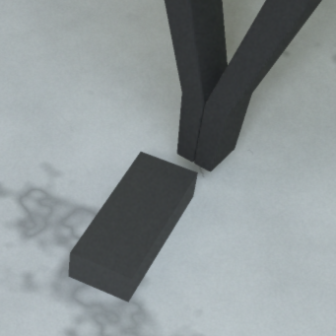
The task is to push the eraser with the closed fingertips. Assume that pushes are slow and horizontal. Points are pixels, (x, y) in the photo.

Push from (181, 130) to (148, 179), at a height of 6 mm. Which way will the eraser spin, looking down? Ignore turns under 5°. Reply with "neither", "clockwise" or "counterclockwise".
neither
